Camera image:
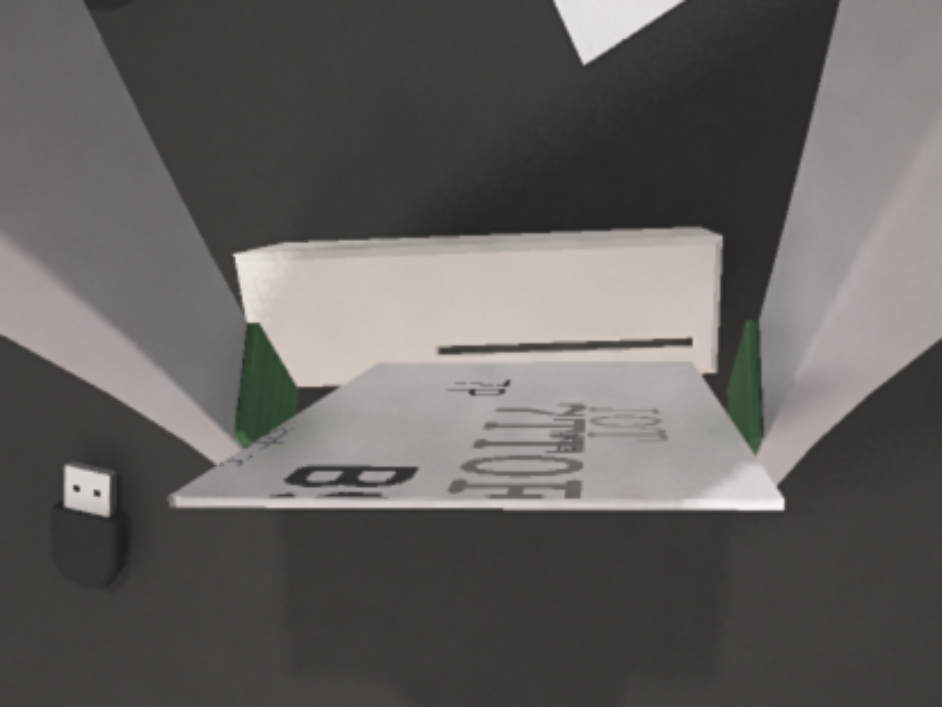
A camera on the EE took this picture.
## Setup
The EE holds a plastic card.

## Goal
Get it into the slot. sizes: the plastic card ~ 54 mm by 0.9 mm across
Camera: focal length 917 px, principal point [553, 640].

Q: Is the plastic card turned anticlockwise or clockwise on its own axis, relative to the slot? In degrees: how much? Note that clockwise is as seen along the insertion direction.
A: 1° clockwise
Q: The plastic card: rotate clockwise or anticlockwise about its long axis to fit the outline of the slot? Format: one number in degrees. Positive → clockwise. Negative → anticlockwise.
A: -1
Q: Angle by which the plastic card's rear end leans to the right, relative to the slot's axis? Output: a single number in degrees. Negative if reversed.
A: -2
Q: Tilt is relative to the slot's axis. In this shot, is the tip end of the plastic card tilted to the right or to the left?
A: It's tilted to the right.
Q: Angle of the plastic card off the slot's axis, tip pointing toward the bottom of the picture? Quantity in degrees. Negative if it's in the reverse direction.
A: 2
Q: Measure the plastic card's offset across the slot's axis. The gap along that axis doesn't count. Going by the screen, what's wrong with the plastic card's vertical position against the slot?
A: It's high
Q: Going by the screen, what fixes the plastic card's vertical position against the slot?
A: Bring it lower
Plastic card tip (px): [534, 364]
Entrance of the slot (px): [564, 346]
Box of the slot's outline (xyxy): [440, 338, 690, 355]
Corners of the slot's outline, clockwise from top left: [440, 346], [690, 338], [689, 346], [440, 355]
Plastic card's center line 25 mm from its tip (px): [523, 388]
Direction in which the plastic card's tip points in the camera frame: [0.04, -0.41, 0.91]
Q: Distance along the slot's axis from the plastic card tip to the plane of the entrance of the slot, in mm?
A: Can't tell exactly when looking along the axis: probably 25 to 47 mm. A side view would help.
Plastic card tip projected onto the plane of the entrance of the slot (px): [541, 329]
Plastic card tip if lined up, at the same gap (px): [563, 385]
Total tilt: 3°
